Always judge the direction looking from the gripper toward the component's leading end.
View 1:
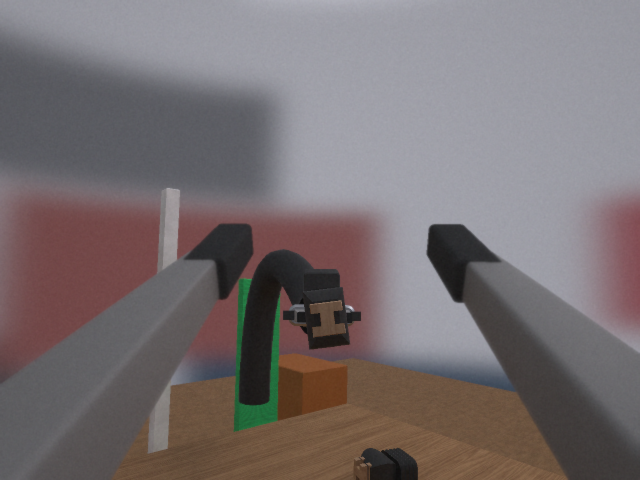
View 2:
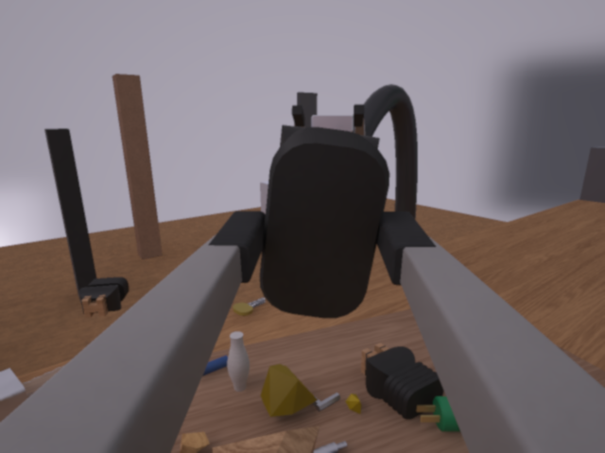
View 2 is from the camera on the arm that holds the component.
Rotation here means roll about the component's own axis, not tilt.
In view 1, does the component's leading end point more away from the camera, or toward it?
Toward

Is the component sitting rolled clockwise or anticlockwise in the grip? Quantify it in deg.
Clockwise, 8 degrees

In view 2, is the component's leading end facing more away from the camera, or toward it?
Away

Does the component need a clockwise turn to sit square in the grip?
No
